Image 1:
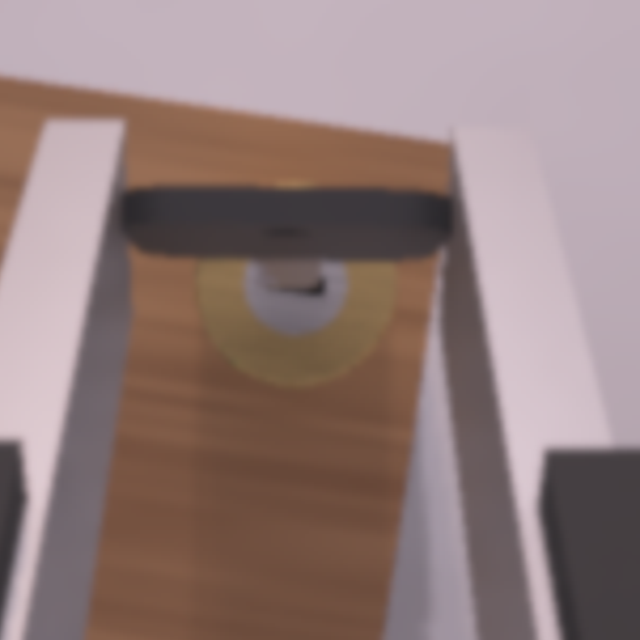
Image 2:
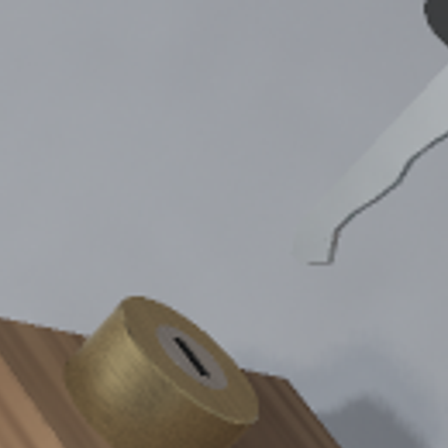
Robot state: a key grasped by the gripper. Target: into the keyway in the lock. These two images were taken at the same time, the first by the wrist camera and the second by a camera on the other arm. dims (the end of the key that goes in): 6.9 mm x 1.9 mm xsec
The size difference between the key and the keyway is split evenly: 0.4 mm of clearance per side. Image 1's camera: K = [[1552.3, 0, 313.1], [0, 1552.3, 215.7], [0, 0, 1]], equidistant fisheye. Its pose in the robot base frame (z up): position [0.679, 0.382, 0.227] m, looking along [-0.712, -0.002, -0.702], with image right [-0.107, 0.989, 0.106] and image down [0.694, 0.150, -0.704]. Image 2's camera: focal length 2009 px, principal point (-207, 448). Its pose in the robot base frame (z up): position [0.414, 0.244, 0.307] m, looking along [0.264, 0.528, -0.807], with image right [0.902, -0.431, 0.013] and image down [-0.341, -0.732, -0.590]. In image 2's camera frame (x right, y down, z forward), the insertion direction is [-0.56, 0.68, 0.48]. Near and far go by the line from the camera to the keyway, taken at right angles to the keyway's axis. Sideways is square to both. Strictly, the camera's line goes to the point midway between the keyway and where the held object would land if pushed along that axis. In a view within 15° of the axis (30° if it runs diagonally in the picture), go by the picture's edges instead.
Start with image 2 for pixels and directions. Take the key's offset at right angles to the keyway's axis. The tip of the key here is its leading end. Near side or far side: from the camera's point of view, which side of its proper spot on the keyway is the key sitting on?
Far side

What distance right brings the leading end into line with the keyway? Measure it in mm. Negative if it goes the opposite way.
-2

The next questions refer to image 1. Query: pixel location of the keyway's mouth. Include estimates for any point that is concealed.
(295, 283)

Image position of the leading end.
(286, 279)

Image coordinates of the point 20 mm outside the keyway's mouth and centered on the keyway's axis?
(297, 267)

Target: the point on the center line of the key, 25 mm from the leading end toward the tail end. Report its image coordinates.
(286, 255)

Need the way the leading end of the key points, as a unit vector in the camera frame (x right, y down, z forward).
[-0.02, 0.13, 0.99]

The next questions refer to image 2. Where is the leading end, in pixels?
(299, 260)

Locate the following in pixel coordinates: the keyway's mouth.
(191, 357)

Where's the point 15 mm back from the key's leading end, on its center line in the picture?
(375, 180)

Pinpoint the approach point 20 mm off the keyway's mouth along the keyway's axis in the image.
(286, 256)

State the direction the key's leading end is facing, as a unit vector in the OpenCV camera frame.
[-0.56, 0.67, 0.48]

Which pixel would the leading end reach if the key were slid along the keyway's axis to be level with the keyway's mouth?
(201, 363)

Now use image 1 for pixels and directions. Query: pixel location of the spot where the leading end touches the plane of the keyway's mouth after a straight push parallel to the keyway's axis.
(286, 295)

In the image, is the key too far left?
Yes

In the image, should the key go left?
No

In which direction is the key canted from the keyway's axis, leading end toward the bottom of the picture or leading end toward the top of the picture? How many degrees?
0 degrees

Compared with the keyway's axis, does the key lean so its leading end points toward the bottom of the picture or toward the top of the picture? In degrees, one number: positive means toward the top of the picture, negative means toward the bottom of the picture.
0
